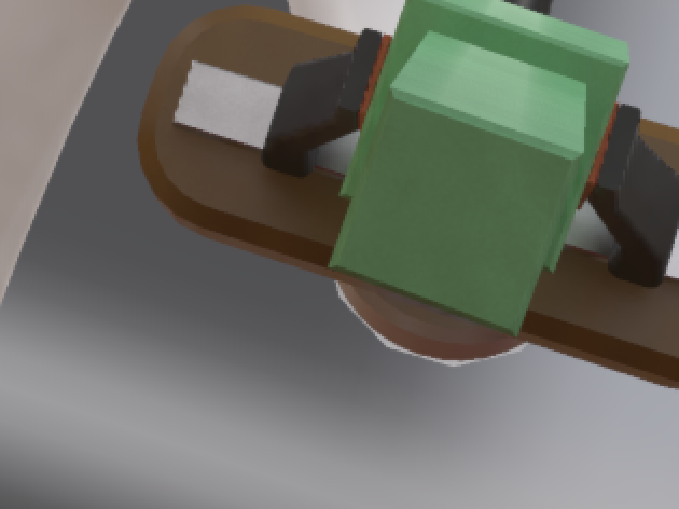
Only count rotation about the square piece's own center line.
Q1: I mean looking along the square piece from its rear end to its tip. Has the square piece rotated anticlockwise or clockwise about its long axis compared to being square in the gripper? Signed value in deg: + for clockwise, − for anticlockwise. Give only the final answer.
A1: -3
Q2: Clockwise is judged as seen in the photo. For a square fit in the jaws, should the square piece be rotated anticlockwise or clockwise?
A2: Anticlockwise
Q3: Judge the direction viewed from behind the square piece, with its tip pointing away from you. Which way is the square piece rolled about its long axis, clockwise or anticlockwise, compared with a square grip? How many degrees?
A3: Anticlockwise, 3 deg
